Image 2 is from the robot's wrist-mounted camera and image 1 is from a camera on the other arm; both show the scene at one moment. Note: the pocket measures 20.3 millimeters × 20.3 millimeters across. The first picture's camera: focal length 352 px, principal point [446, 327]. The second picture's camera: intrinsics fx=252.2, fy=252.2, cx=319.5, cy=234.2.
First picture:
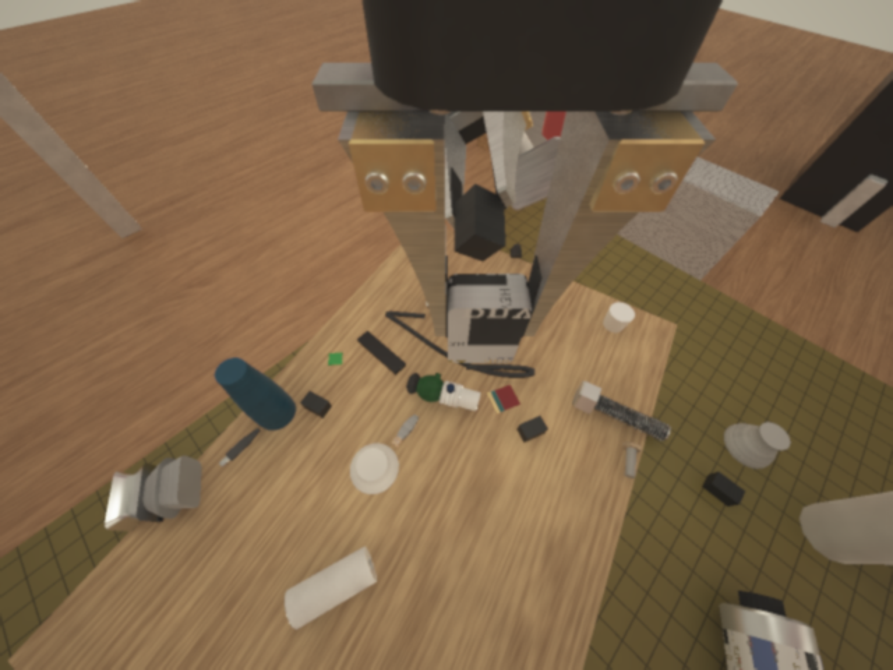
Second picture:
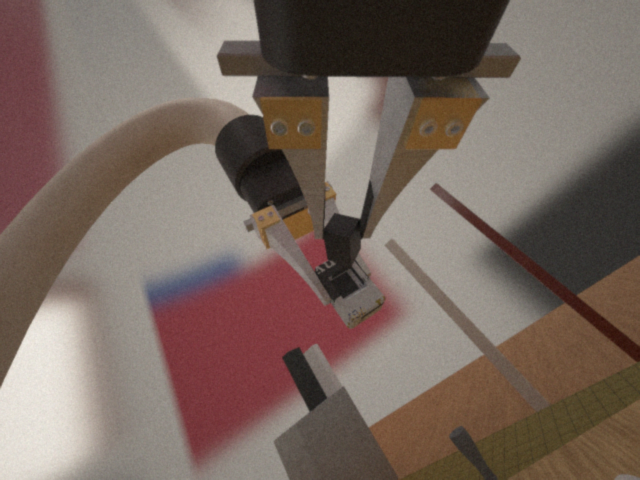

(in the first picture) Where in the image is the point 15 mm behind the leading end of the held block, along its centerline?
[479, 221]

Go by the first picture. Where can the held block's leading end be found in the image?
[479, 249]

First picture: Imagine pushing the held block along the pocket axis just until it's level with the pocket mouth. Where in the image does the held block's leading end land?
[482, 293]

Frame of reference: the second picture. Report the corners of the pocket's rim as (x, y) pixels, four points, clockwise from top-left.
[328, 277], [350, 264], [367, 285], [344, 299]

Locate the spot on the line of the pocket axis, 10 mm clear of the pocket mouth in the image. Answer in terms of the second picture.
[348, 274]

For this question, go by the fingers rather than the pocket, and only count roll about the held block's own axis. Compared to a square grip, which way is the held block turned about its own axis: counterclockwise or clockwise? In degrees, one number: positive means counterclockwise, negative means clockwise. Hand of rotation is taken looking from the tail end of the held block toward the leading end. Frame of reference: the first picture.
-28

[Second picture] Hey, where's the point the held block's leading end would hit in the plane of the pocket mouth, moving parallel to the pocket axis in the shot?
[342, 272]

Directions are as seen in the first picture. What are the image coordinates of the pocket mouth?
[483, 303]

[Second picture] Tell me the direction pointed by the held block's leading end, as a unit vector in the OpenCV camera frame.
[0.13, 0.70, 0.70]

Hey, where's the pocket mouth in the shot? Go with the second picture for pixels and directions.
[347, 281]

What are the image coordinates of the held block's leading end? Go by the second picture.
[344, 254]

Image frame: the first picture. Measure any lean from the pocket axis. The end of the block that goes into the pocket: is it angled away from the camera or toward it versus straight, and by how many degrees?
Away from the camera, 10°

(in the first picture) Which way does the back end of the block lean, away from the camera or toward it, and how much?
Toward the camera, 10 degrees.

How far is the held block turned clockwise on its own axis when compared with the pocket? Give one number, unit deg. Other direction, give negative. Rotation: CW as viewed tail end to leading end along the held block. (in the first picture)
-32

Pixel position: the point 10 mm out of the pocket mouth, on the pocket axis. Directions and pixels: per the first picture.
[481, 285]

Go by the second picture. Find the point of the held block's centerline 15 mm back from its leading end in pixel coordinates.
[342, 238]

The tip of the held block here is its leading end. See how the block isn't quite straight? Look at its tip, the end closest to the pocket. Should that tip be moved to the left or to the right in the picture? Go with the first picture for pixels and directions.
Right

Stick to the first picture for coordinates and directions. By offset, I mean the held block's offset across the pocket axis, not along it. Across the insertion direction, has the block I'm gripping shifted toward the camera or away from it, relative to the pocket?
It has shifted toward the camera.

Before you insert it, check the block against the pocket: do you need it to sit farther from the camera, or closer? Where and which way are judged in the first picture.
Farther
